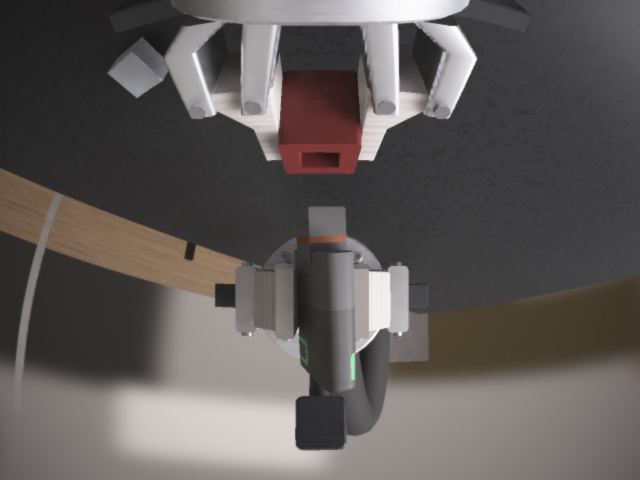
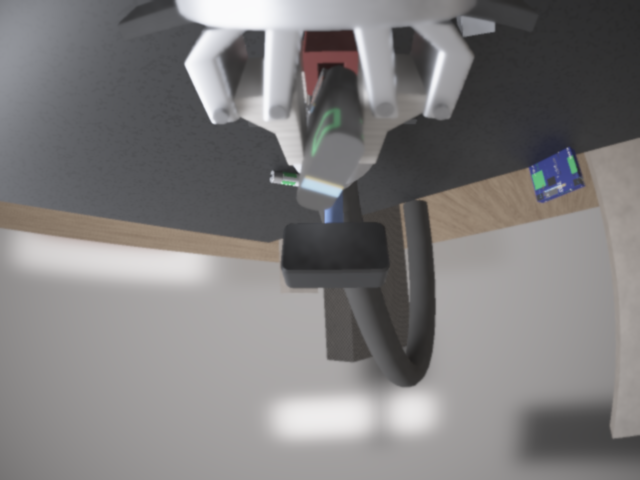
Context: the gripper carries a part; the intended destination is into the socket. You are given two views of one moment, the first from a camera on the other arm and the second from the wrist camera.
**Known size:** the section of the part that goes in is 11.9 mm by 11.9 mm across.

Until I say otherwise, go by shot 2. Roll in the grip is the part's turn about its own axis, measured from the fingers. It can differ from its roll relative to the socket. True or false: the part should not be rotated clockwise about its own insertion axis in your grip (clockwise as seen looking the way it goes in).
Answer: True
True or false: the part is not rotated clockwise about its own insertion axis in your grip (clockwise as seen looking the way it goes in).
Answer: False
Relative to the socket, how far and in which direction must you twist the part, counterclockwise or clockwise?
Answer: Twist it 22° counterclockwise.
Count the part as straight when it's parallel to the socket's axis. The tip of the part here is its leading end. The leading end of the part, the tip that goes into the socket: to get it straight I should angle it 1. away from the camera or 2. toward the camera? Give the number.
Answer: 2
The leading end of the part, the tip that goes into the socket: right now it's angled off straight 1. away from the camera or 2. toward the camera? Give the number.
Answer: 1
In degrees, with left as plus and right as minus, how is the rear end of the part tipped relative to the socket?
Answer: +2°
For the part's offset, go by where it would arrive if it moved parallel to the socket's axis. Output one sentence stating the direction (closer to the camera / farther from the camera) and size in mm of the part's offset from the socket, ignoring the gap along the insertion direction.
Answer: The part is 4 mm closer to the camera.
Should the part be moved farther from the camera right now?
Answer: Yes
